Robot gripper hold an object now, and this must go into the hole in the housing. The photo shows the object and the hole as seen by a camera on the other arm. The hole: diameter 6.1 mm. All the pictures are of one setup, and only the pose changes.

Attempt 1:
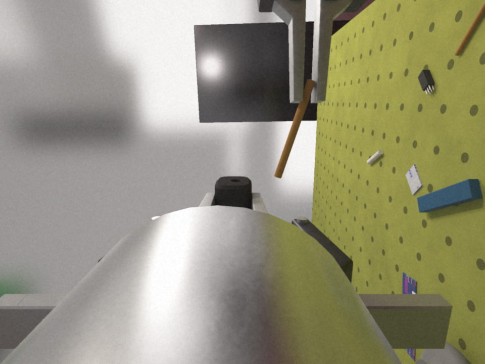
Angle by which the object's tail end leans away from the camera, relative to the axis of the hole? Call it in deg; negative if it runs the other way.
3
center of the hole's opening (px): (236, 180)

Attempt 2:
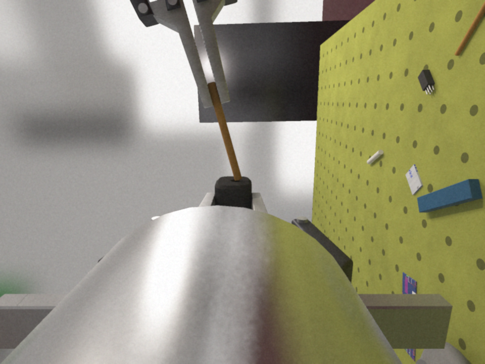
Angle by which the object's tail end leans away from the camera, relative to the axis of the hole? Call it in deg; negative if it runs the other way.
0
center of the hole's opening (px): (236, 180)

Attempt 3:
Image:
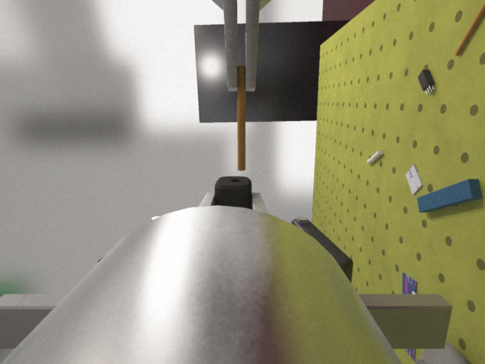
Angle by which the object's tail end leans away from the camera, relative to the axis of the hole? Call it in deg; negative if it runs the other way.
0
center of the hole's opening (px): (236, 180)

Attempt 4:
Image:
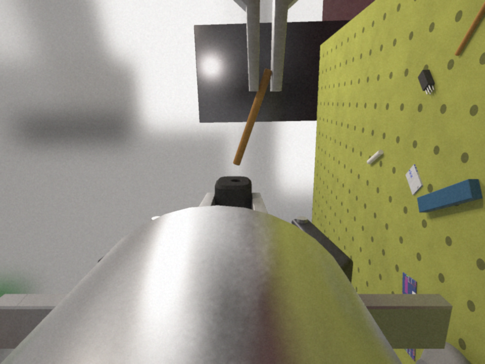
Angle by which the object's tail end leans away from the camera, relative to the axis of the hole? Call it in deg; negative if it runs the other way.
0
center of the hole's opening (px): (236, 180)

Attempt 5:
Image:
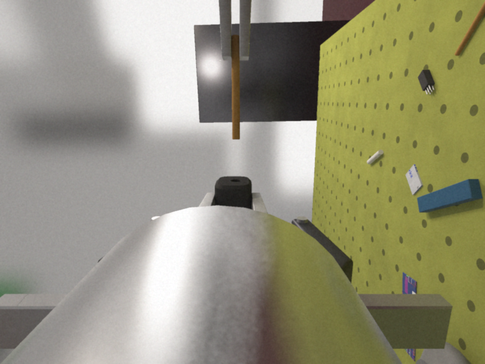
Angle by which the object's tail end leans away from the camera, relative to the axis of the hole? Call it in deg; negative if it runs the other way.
4
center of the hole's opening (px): (236, 180)

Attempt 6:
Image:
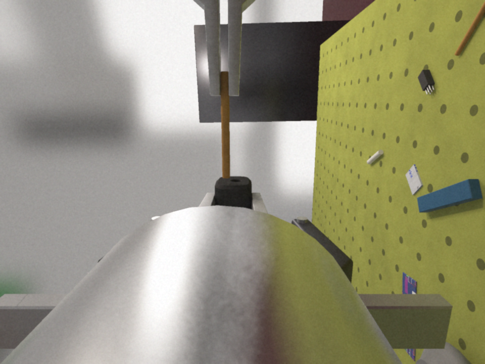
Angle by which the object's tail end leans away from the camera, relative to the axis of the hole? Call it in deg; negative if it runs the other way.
0
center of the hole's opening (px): (236, 180)

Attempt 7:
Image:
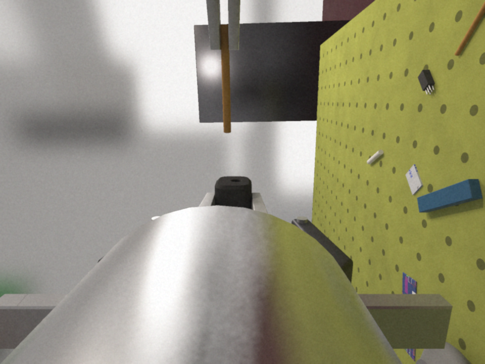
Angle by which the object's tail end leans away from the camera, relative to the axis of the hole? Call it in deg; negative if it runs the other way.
-10
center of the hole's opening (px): (236, 180)

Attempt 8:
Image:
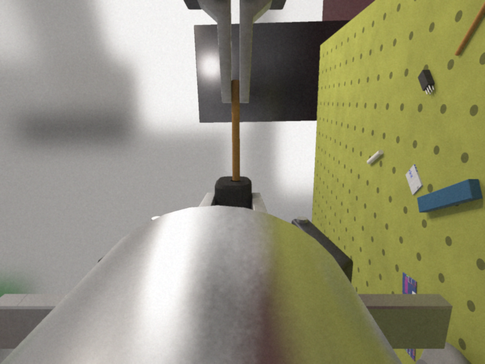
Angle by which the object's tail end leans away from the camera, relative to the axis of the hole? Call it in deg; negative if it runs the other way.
0
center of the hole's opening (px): (236, 180)
